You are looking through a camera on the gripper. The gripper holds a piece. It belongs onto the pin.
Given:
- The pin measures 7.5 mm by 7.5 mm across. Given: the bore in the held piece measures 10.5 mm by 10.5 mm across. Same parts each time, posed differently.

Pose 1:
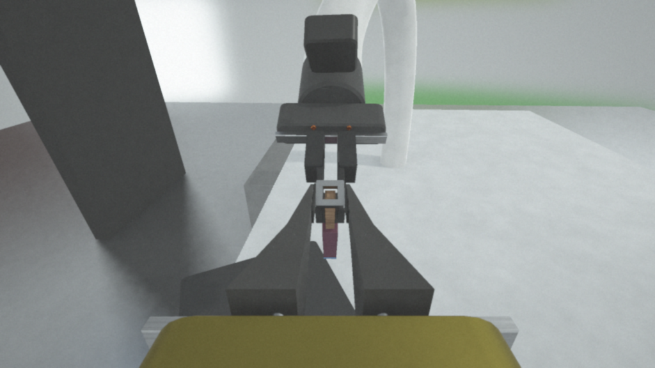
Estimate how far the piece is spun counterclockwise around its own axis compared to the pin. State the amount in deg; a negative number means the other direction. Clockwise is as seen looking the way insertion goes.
1

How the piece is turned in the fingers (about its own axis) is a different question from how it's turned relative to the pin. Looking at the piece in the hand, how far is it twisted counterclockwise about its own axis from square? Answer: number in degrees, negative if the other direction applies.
0

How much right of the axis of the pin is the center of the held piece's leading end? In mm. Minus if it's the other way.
0.0

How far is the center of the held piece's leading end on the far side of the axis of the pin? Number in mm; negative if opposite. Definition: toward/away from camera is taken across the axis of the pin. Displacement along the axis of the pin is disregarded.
-1.5

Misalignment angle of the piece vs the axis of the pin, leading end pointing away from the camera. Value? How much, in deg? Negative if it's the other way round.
0

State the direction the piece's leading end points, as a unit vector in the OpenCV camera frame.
[0.00, 0.51, 0.86]

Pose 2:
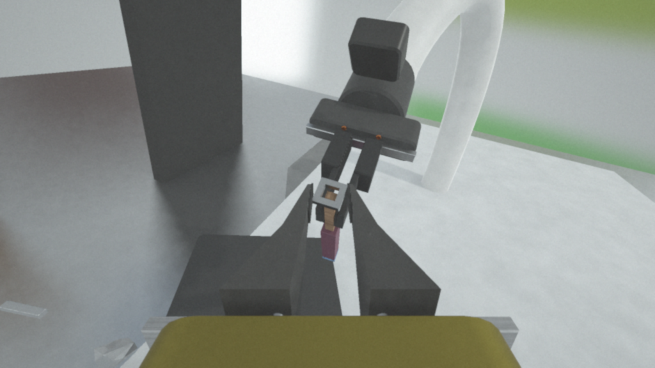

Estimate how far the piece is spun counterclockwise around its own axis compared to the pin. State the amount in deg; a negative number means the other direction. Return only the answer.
0

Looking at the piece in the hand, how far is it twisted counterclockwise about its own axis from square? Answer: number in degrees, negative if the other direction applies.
-19

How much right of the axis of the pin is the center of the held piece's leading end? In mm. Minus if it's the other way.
-0.5

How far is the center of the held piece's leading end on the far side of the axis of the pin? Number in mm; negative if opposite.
0.1

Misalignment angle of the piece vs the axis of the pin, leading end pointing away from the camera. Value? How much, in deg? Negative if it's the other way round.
0

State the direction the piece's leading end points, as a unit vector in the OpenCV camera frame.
[0.00, 0.51, 0.86]

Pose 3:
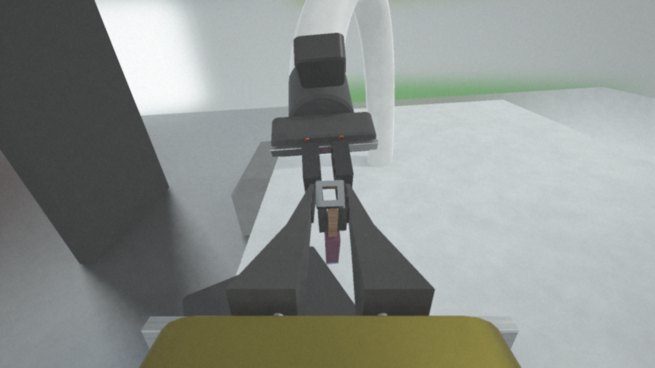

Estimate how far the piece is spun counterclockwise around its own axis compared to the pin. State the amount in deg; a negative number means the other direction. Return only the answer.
-4

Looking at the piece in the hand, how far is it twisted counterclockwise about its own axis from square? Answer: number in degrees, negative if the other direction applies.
1

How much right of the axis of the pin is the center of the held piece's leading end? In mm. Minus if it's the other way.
-1.9

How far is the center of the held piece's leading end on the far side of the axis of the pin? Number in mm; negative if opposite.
1.0

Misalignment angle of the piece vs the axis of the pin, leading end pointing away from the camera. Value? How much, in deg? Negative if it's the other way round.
3

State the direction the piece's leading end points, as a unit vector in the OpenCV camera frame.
[0.05, 0.47, 0.88]

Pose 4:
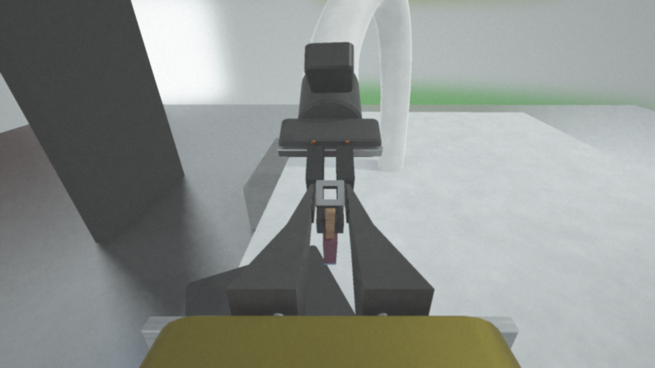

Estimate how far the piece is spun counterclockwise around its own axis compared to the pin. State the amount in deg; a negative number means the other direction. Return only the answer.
0

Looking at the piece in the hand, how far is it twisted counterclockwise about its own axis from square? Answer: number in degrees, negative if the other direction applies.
0

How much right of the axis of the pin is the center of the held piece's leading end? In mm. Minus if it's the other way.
0.0

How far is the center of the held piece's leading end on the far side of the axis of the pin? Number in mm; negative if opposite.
0.0

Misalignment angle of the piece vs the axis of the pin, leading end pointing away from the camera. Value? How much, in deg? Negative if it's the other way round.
0

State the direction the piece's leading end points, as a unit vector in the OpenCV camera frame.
[0.00, 0.51, 0.86]

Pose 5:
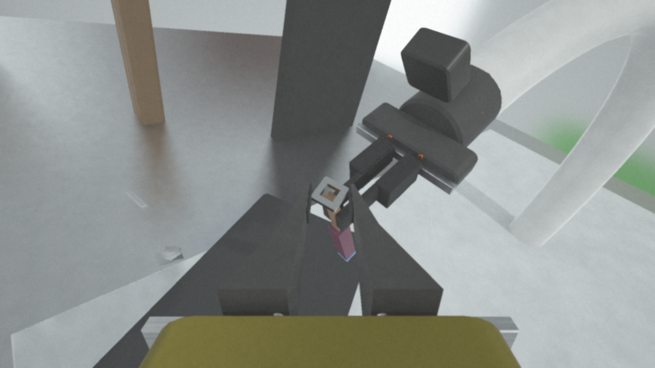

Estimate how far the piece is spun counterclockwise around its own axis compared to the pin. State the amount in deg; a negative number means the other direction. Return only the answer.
14

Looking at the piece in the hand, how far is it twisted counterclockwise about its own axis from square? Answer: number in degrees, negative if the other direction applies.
-32

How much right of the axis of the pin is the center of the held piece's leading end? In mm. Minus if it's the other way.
0.4

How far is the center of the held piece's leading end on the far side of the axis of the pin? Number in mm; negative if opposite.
-2.2

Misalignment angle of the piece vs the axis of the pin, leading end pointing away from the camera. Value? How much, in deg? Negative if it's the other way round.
2

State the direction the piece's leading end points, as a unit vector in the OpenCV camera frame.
[0.00, 0.51, 0.86]

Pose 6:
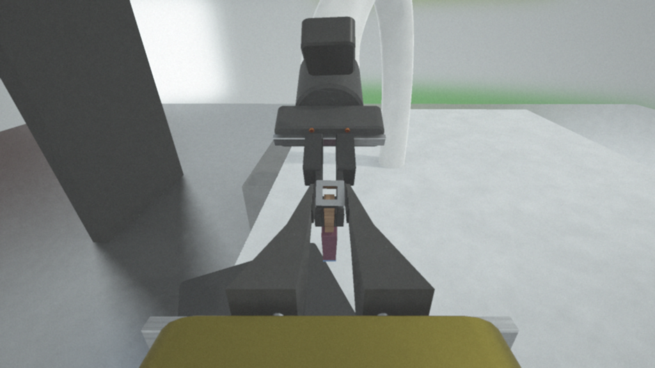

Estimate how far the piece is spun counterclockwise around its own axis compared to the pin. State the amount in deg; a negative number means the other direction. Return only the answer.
0

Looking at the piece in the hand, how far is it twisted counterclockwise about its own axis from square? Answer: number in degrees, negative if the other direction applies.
0

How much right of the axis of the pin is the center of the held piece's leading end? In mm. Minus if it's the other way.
0.6

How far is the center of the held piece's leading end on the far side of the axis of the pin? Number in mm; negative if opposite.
1.6

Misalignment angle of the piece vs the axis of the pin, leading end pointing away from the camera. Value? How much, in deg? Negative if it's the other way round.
1

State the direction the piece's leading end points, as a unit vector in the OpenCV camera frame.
[-0.04, 0.50, 0.87]

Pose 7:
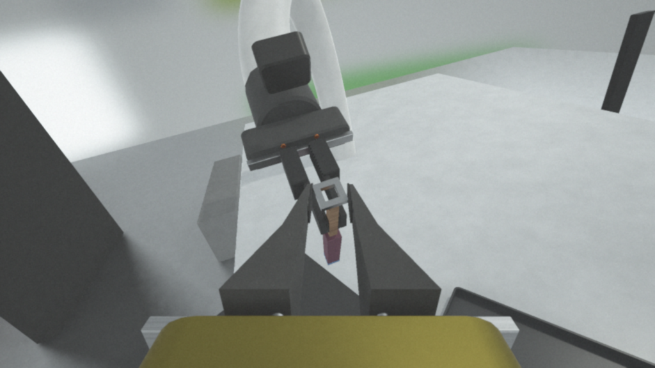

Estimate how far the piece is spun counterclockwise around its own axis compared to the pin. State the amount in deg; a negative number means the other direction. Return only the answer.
0

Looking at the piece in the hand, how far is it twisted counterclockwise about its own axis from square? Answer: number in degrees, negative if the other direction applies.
21

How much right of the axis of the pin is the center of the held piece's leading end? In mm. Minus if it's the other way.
-1.7

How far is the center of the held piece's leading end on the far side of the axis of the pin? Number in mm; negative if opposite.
1.5

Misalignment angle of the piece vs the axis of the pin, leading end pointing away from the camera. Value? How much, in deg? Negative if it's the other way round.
0

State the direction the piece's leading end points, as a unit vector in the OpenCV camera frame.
[0.00, 0.51, 0.86]
